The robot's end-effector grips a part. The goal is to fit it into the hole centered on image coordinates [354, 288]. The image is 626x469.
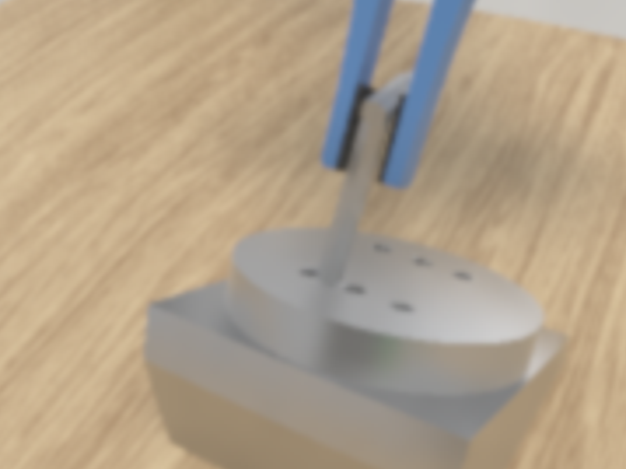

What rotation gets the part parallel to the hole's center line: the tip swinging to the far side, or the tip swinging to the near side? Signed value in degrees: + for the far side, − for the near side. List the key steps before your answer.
If it were straight, the part would be seen about 72° from end-on
It's seen about 50° from end-on
Its back end leans 72 - 50 = 22° to the near side, so its tip points to the far side
Final answer: -22

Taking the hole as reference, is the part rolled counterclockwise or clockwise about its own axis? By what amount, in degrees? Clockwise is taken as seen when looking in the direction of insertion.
Can't tell exactly from this view: probably between 43 degrees clockwise and 20 degrees counterclockwise. A closer look or another angle would help.

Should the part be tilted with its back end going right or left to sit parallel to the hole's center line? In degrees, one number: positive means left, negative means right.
4
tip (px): [328, 279]
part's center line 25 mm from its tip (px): [349, 208]
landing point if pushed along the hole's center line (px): [328, 283]
